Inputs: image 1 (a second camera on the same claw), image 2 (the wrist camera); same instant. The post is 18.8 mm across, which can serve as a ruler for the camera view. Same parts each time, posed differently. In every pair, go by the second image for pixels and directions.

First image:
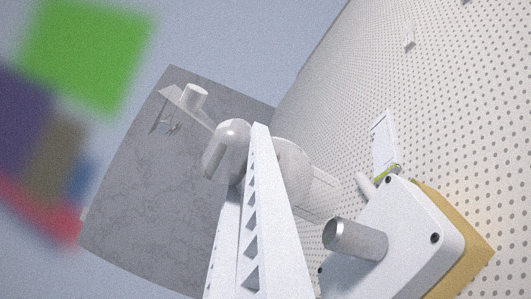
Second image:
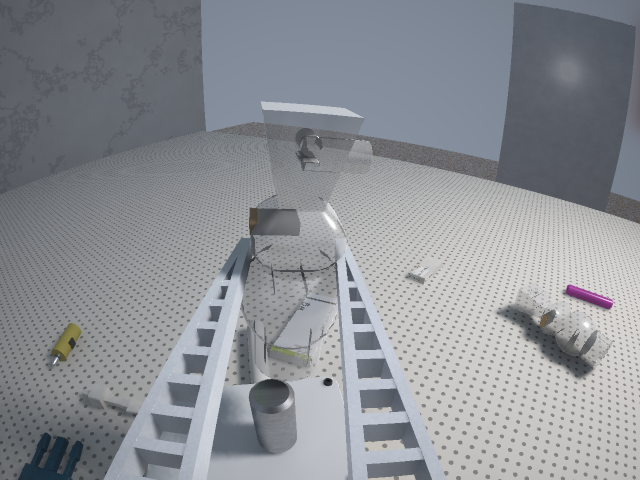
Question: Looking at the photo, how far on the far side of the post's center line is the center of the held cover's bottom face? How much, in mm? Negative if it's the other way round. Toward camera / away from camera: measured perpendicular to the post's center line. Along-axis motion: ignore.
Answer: 15.9
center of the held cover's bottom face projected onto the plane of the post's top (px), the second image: x=286, y=363
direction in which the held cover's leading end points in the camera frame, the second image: [-0.11, 0.89, 0.44]

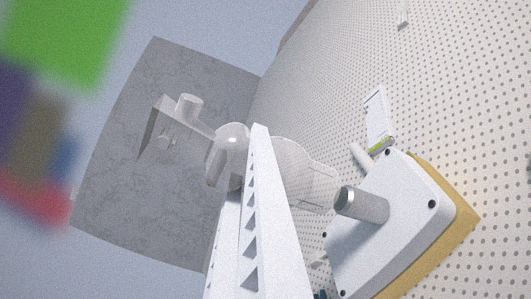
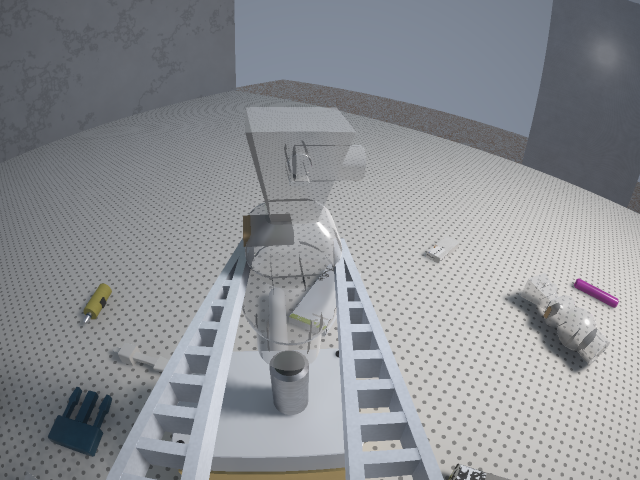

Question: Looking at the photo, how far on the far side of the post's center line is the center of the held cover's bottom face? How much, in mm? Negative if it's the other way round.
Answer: 2.3
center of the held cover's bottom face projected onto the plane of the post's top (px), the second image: x=289, y=359
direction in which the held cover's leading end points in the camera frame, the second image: [-0.07, 0.80, 0.59]

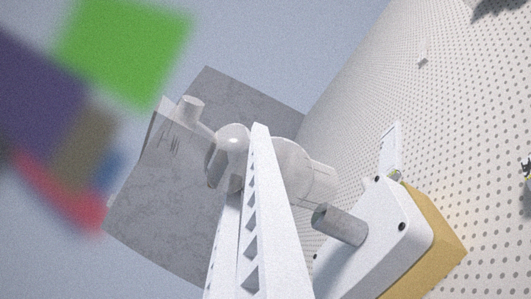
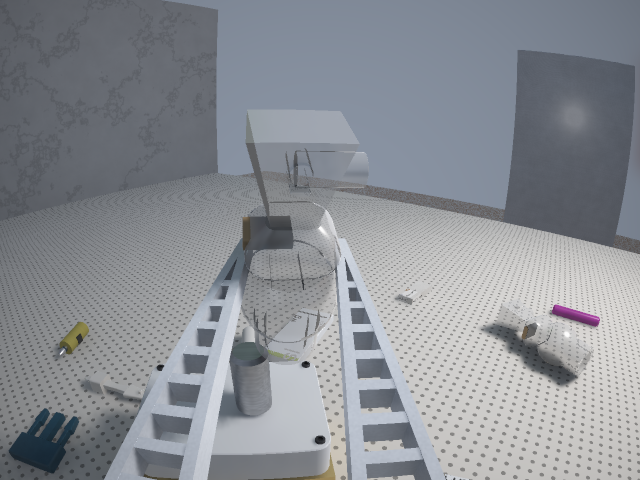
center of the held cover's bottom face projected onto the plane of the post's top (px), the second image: x=286, y=350
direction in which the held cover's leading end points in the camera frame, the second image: [-0.10, 0.76, 0.65]

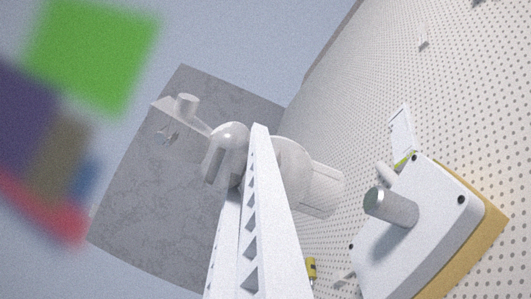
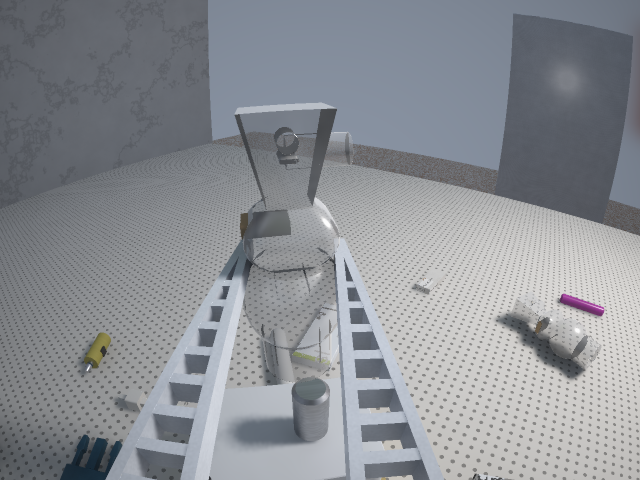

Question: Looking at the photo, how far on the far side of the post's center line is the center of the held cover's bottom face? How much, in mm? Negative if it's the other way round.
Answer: -5.2
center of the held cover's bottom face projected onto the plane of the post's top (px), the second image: x=300, y=396
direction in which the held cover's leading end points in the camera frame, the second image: [0.02, 0.90, 0.44]

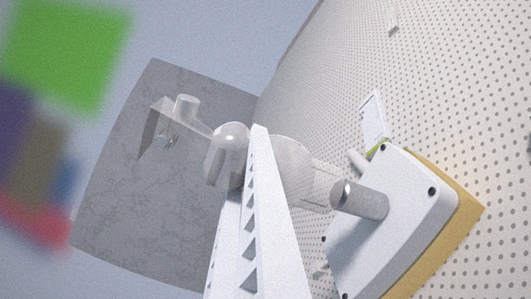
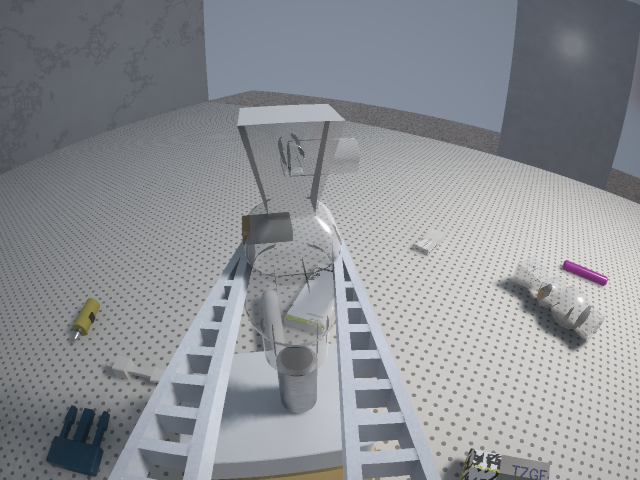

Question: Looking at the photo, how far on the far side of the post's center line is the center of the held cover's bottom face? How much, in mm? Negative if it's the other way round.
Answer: 0.0
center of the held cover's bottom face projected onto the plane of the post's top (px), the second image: x=296, y=357
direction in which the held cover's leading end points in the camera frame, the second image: [-0.01, 0.84, 0.54]

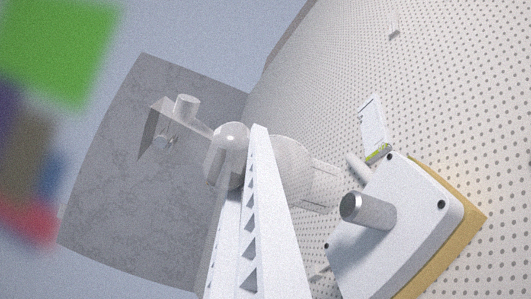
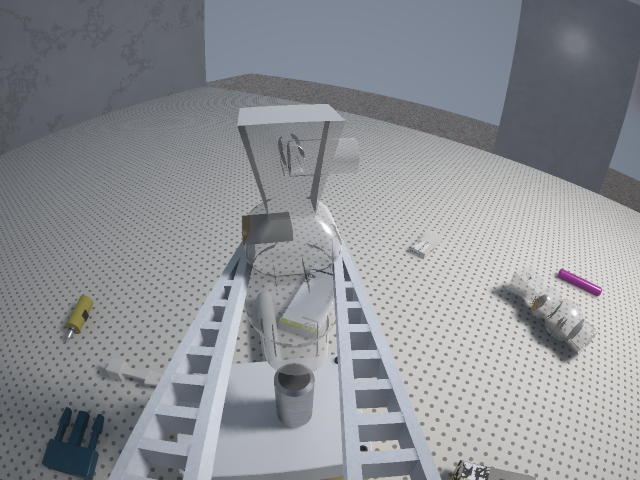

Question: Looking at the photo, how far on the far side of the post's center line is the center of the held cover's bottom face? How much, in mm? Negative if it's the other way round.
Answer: 6.8
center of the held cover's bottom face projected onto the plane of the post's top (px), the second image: x=296, y=365
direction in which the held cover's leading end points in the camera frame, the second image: [-0.01, 0.84, 0.54]
